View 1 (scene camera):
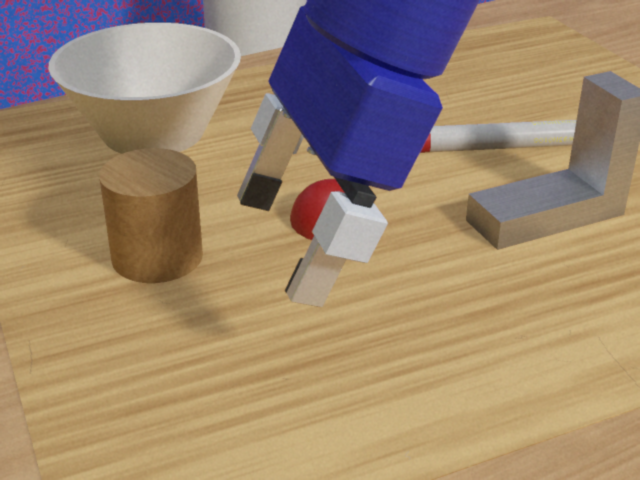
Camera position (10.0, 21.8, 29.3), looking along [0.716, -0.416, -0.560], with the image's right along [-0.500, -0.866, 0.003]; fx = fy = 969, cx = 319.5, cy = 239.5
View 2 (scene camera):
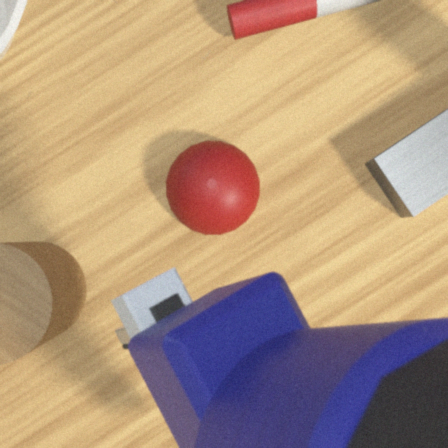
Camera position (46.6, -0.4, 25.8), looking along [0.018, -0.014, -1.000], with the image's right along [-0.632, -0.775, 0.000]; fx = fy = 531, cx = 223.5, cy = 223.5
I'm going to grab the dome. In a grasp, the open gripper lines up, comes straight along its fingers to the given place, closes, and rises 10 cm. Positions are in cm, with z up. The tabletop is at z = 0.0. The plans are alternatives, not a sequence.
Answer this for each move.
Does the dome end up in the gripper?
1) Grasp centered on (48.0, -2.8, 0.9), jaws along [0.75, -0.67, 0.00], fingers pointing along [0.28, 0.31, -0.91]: No
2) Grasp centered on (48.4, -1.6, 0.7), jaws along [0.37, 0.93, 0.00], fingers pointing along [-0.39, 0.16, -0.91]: Yes
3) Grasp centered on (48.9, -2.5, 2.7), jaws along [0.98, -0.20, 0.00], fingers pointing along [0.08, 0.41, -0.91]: No
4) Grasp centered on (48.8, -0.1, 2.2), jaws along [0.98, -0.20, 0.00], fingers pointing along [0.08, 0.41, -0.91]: No
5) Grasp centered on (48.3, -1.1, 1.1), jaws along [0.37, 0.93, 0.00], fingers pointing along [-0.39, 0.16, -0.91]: Yes
